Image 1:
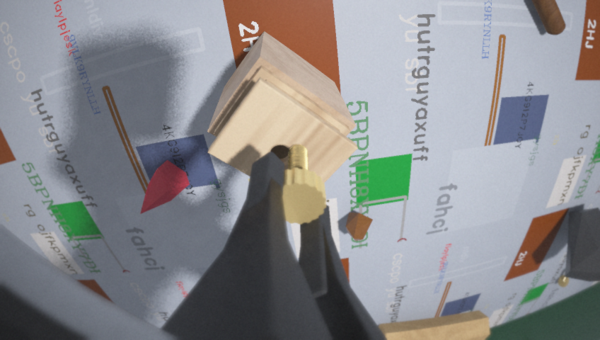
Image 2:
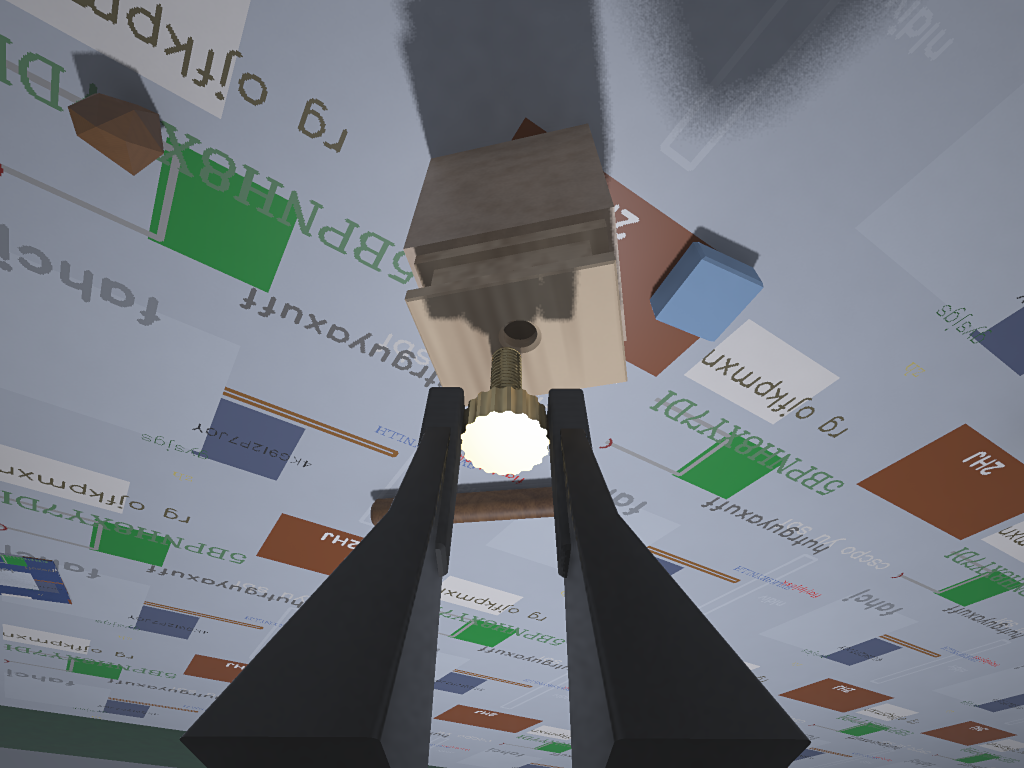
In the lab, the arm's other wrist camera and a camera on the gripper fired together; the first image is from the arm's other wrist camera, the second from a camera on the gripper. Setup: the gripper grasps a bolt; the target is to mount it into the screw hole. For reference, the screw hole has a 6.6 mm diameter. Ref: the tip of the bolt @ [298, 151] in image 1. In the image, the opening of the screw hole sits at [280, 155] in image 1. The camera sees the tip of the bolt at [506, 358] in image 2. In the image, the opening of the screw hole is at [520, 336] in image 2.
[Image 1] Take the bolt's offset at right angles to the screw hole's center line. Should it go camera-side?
No.

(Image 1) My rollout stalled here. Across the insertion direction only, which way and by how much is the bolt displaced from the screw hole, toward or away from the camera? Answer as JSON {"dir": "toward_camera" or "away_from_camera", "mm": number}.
{"dir": "toward_camera", "mm": 1}

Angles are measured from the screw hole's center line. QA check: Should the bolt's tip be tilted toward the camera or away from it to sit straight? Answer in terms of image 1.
The tip should be tilted 3.1° away from the camera.

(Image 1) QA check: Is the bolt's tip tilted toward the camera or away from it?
The tip is tilted 3.1° toward the camera.

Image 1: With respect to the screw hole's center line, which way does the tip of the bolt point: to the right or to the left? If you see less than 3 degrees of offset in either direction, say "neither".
Right

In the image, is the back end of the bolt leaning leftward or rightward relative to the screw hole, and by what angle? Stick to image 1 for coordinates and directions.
Leftward, 4.0°
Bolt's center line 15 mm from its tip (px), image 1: [298, 182]
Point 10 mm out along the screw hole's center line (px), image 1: [280, 173]
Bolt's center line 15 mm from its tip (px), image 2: [505, 409]
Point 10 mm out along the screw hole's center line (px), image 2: [520, 372]
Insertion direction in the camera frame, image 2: [0.00, -0.68, 0.73]
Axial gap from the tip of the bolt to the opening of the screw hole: 0 mm
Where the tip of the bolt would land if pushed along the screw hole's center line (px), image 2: [506, 357]
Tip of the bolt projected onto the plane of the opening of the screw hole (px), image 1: [298, 151]

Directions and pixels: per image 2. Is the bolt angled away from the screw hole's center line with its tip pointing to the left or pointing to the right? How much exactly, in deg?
0.1 degrees right

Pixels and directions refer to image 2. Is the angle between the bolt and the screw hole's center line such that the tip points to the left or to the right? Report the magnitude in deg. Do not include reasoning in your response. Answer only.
0.1 degrees right

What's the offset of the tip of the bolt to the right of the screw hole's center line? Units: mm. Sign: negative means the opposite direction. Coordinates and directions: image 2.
-3
